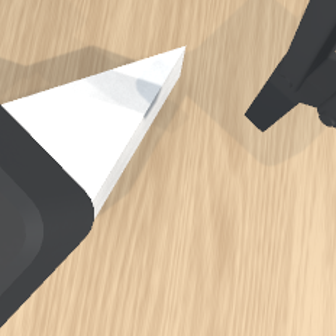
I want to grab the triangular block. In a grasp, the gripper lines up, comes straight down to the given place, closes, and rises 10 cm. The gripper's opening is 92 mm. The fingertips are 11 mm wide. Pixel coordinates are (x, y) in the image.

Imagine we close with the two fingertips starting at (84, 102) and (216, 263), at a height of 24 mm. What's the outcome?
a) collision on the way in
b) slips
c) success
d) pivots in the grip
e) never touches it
a
